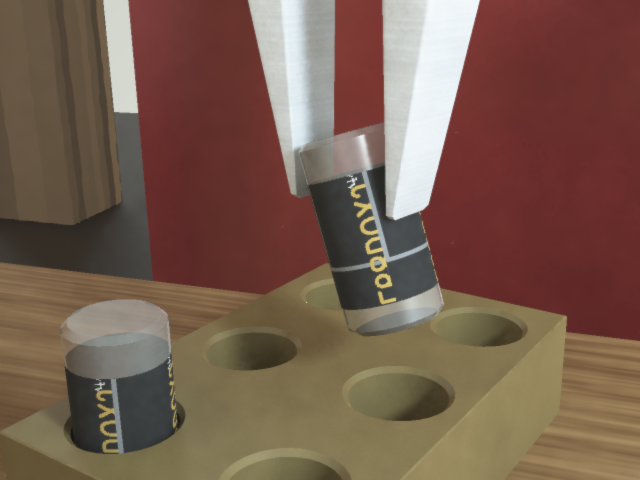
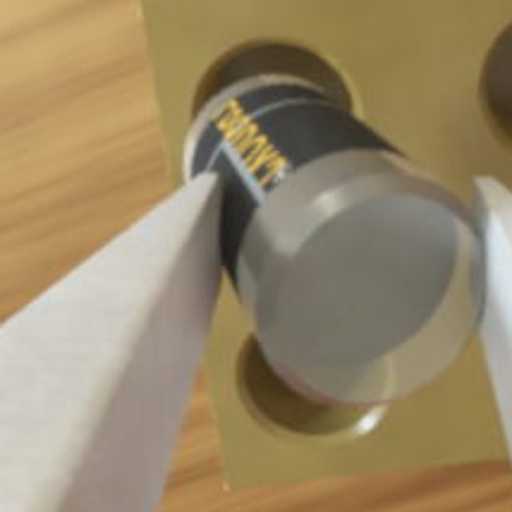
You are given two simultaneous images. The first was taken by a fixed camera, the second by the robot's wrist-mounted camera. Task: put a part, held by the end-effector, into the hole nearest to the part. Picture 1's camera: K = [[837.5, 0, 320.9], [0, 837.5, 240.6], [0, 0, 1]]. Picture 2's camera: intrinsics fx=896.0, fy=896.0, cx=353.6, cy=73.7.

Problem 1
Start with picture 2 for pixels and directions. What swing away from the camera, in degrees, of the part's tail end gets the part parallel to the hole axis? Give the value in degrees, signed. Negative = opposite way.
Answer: 6
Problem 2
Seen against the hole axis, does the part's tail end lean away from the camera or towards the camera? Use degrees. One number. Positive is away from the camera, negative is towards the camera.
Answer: -6
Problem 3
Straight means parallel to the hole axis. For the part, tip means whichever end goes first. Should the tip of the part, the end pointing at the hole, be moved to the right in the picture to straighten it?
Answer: Yes
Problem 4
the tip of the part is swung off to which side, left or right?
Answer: left
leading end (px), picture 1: [396, 321]
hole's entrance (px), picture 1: [398, 391]
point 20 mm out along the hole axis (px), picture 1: [398, 335]
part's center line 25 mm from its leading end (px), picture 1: [376, 245]
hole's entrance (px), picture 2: [277, 121]
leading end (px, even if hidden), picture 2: [267, 154]
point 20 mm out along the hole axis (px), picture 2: [268, 150]
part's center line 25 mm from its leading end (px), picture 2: [303, 200]
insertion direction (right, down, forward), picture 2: [0.00, -0.23, 0.97]
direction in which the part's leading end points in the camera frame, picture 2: [-0.32, -0.21, 0.92]
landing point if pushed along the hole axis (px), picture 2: [278, 116]
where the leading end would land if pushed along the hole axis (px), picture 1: [395, 392]
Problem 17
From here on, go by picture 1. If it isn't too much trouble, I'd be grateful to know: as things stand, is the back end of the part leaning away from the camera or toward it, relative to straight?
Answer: Away
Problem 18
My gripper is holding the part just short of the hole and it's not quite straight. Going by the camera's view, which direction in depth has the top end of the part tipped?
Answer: Away from the camera
